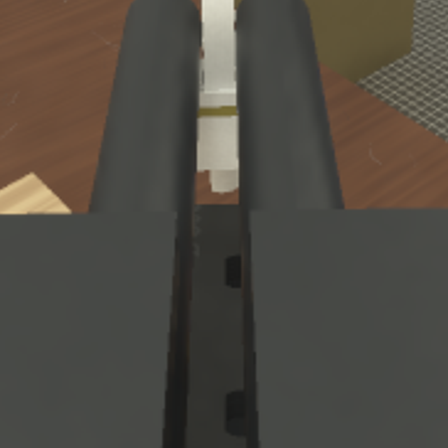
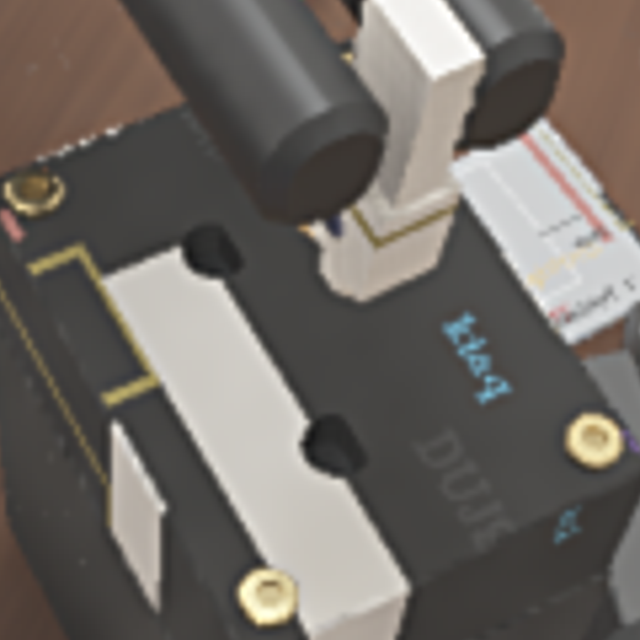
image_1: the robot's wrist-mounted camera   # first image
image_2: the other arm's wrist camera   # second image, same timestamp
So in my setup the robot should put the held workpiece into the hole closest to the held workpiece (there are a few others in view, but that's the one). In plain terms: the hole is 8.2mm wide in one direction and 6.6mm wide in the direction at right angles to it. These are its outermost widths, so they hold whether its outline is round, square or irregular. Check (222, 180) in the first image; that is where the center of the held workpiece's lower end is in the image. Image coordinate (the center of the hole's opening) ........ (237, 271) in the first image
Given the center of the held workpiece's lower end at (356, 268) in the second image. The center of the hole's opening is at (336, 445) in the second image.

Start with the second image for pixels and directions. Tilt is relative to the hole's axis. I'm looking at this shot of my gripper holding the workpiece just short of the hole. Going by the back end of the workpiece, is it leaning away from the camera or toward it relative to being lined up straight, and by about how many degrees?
Toward the camera, 4.6°
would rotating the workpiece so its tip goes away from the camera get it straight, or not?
no
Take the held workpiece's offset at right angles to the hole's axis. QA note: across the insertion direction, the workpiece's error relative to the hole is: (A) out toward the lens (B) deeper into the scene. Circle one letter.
B
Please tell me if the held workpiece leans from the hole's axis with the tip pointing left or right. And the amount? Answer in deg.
Left, 3.7 degrees
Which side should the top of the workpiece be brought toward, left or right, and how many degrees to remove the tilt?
Left, 3.7°
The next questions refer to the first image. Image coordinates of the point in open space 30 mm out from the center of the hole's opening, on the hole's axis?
(235, 147)
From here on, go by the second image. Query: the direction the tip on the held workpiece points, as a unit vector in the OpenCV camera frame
[-0.01, 0.46, 0.89]
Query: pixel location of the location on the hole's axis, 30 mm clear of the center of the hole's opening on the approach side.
(362, 295)
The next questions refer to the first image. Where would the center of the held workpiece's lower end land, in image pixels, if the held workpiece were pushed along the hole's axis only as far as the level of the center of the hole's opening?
(225, 292)
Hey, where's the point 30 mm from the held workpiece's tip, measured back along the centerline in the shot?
(217, 29)
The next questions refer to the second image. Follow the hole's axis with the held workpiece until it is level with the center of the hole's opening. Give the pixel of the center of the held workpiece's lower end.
(334, 402)
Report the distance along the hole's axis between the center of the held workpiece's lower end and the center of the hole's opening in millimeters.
26.6 mm
